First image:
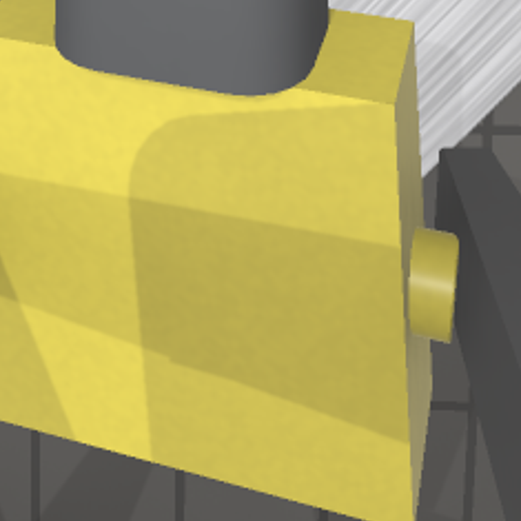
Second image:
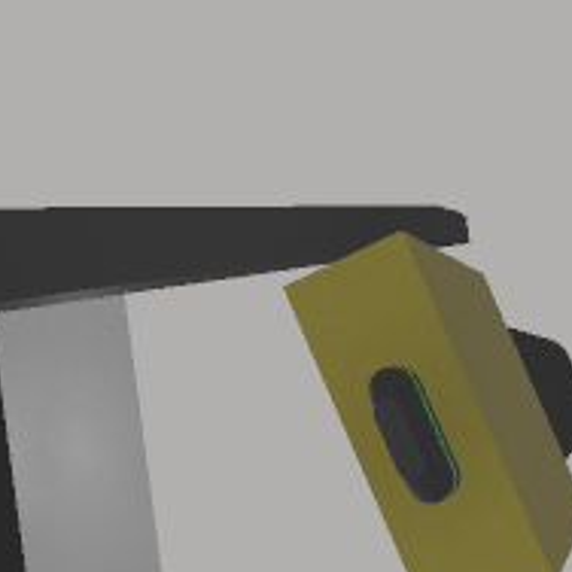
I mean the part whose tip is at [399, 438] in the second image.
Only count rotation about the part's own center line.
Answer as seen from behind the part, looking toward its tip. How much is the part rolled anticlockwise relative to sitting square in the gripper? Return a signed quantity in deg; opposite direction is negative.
-17
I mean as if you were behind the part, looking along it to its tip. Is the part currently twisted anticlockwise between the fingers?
no
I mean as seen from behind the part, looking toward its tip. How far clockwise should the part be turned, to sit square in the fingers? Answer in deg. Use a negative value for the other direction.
-17
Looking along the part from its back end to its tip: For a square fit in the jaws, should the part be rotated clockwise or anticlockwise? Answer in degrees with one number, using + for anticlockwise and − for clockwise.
+17
